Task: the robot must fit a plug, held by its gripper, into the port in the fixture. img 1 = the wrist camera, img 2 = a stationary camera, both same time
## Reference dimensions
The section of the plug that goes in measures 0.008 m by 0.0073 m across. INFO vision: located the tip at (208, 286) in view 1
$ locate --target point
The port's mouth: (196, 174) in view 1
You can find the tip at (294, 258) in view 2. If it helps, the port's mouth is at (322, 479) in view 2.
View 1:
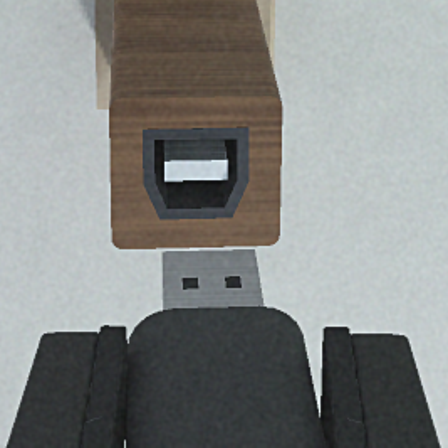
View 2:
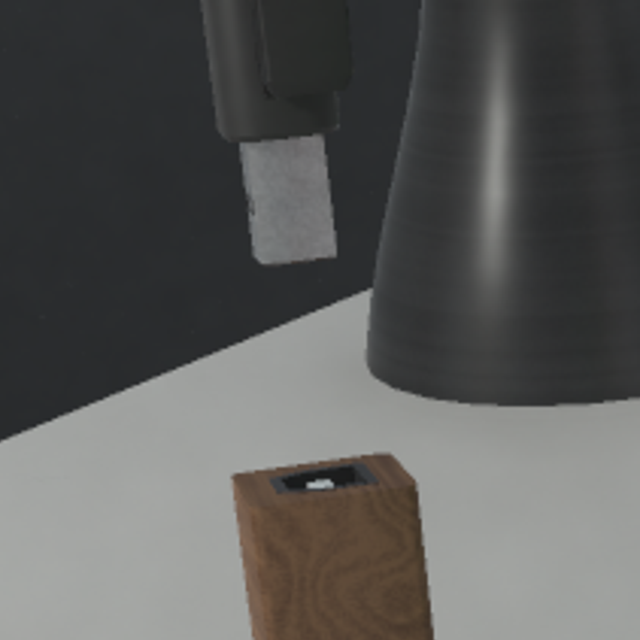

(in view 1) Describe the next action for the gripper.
It's lined up and straight, so guide it straight in.
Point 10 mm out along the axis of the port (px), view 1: (200, 220)
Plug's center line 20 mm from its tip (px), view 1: (221, 427)
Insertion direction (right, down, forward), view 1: [-0.07, -0.30, 0.95]
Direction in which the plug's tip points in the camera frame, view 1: [-0.07, -0.30, 0.95]
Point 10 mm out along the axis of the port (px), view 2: (309, 380)
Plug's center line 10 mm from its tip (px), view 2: (281, 154)
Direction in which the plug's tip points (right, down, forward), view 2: [0.10, 0.94, 0.33]
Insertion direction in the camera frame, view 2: [0.10, 0.94, 0.33]
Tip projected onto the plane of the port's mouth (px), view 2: (321, 479)
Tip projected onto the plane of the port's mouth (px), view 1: (197, 174)
